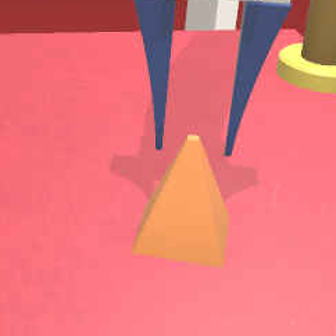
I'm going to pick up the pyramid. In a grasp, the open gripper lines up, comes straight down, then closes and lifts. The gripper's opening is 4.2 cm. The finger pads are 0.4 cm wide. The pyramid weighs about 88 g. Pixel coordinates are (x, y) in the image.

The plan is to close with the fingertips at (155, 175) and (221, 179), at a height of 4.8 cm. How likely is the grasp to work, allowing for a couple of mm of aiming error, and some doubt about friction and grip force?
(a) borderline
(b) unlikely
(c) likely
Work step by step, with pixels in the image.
Way in: clear.
The fingers overlap it by 2.4 cm from their tips.
Width at the pads: 2.5 cm
Once gripped, the pads press on it about 20° from head-on.
Weight: about 88 g
Center of mass: (185, 208), 0.6 cm horizontally from the middle of where it's gripped
The pads can hold that.
Answer: c
